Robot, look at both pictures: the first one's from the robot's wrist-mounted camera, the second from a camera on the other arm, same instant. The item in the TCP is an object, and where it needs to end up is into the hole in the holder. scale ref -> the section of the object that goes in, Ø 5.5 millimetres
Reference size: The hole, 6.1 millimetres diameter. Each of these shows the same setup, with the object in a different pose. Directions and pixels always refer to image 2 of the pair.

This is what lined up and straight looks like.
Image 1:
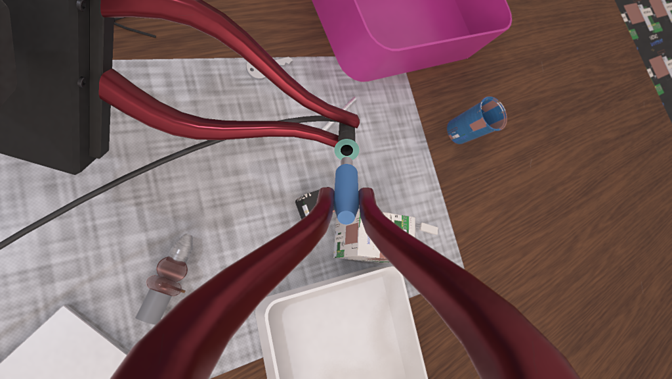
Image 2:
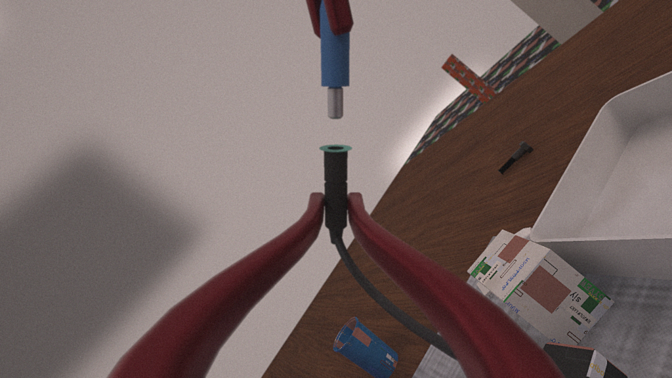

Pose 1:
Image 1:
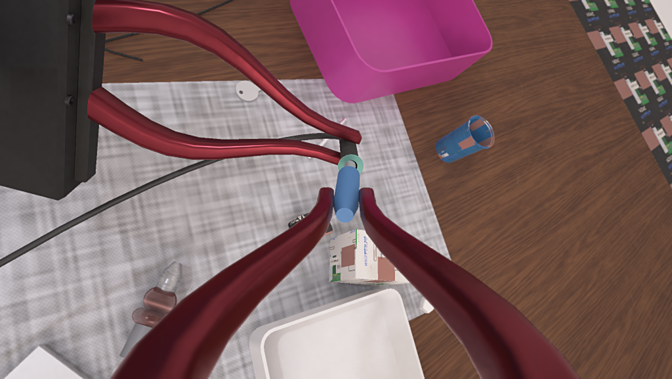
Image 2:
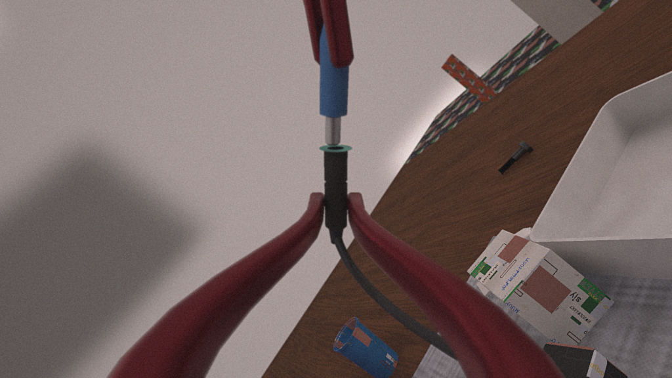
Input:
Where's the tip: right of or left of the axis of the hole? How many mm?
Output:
left, 1.1 mm
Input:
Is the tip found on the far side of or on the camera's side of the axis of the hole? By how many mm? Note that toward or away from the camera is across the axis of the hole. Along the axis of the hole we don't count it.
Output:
camera's side, 1.0 mm
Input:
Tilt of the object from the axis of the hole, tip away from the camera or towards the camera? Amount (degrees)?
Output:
away, 6°
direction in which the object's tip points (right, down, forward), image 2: [-0.03, 0.91, 0.42]

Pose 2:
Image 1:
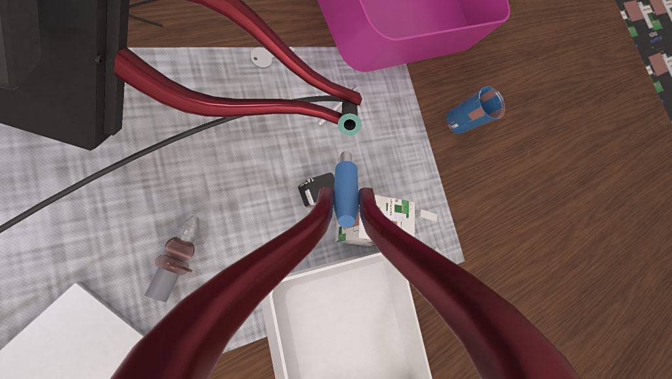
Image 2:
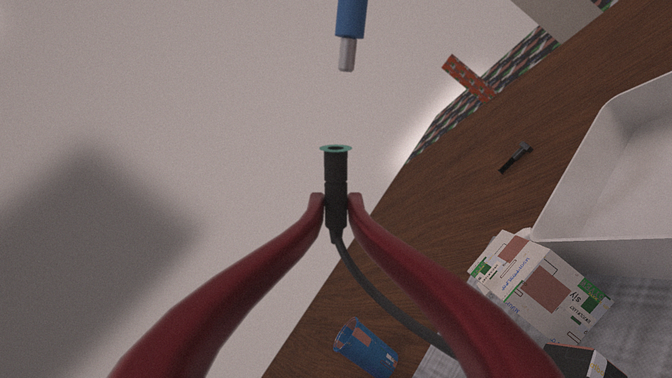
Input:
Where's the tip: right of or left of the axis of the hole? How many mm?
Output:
right, 3.5 mm
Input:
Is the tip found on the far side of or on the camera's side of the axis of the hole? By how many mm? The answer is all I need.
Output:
camera's side, 0.3 mm
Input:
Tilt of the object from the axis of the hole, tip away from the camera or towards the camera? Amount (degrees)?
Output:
towards, 3°
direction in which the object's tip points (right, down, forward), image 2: [-0.10, 0.96, 0.28]

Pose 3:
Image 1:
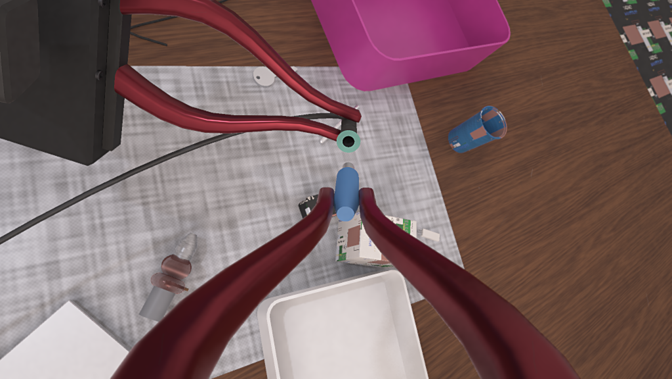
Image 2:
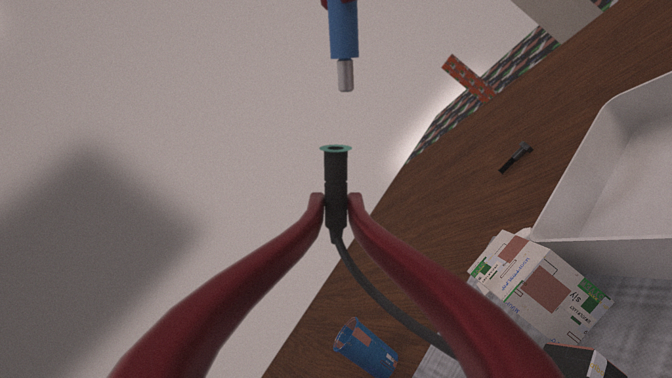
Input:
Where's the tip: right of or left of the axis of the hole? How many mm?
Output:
right, 3.8 mm
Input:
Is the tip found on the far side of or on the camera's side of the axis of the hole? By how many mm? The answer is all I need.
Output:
far side, 1.8 mm
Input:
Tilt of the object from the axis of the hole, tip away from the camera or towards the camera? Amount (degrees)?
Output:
away, 2°
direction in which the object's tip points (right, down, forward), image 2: [0.06, 0.93, 0.36]
